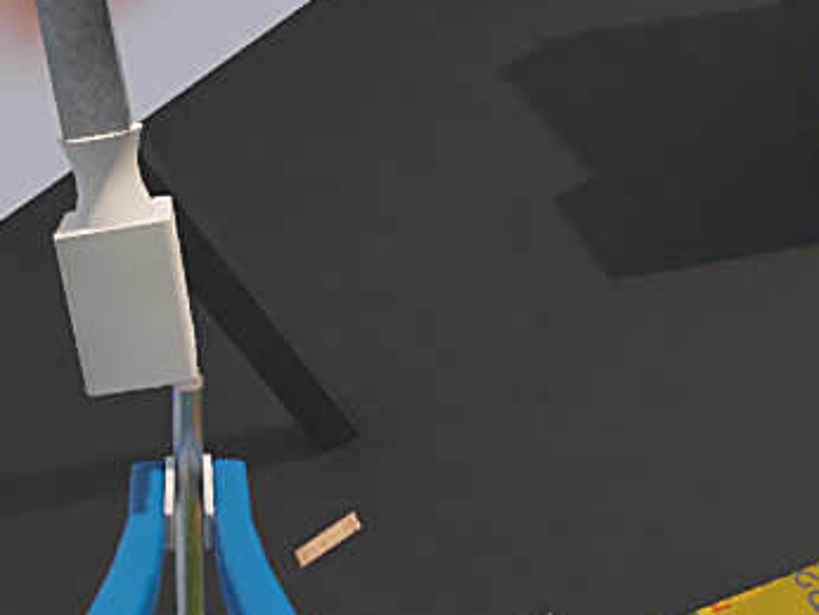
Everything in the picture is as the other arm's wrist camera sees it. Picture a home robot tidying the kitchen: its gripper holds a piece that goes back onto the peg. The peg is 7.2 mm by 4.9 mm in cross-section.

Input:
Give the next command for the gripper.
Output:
Tilt the piece's tail end 8.3° right and 4.5° towards the camera, pivoting on its leading end. Move the piece 7 mm right and 7 mm away from the camera. Then push it straight on.
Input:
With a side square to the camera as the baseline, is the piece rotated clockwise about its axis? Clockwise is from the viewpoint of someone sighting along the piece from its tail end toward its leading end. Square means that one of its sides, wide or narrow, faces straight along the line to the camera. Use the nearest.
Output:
Yes
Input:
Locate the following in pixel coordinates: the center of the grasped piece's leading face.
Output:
x=144, y=367
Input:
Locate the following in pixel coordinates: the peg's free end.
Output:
x=187, y=381
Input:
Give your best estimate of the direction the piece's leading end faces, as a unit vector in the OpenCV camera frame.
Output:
[0.16, 0.92, 0.36]
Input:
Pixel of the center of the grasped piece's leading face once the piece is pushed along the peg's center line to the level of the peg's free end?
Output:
x=145, y=402
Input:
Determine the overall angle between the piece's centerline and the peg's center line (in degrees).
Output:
9.4°
